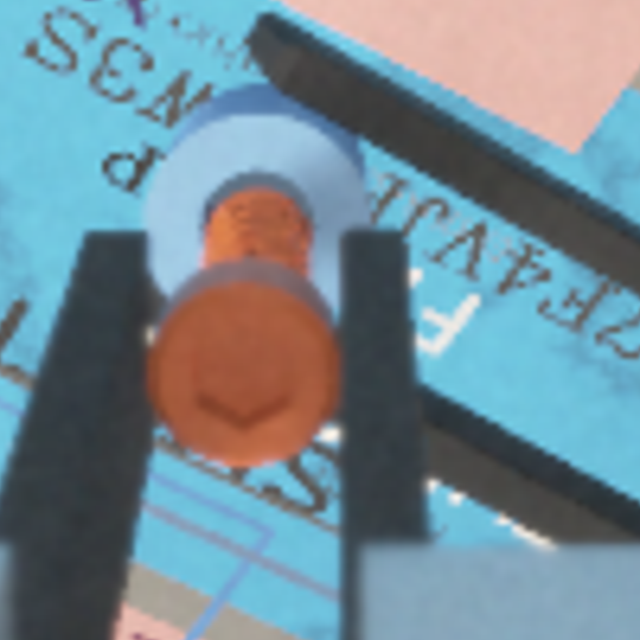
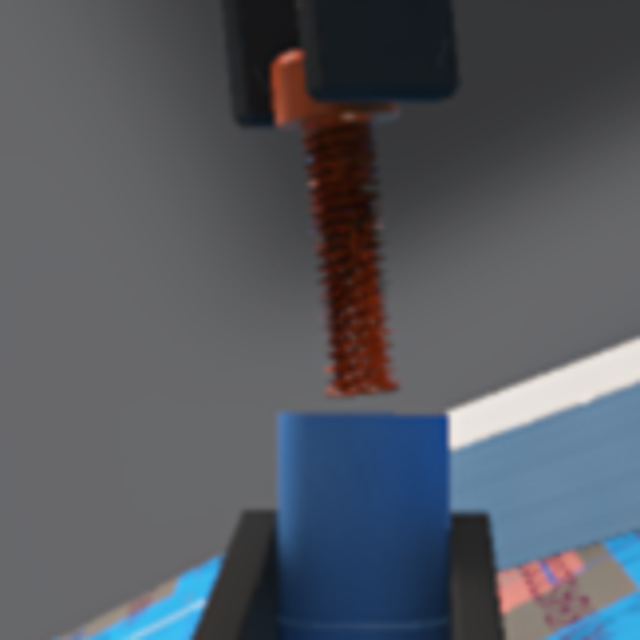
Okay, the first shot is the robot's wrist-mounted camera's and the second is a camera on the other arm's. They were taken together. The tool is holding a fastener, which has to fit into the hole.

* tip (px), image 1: (259, 236)
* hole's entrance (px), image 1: (257, 227)
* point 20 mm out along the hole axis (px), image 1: (249, 270)
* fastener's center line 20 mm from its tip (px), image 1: (250, 313)
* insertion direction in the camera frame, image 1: [-0.02, -0.11, 0.99]
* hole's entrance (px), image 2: (365, 414)
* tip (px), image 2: (363, 394)
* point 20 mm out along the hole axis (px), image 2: (366, 219)
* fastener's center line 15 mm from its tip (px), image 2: (349, 247)
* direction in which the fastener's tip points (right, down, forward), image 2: [0.09, 1.00, 0.04]
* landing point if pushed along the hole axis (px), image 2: (363, 414)
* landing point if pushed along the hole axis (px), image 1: (260, 232)

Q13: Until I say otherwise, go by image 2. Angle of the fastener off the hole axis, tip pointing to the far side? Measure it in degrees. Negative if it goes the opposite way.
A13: 3

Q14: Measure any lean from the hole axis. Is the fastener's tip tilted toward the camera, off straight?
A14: No.

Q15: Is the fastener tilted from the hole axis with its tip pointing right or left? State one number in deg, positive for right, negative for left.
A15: 6

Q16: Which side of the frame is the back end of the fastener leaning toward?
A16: Left

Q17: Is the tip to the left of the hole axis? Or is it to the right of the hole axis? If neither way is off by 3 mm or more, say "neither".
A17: neither

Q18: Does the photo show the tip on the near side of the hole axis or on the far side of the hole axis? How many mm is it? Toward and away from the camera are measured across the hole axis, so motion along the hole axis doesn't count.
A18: 0 mm

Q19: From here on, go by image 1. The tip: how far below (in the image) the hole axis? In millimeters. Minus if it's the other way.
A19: 0
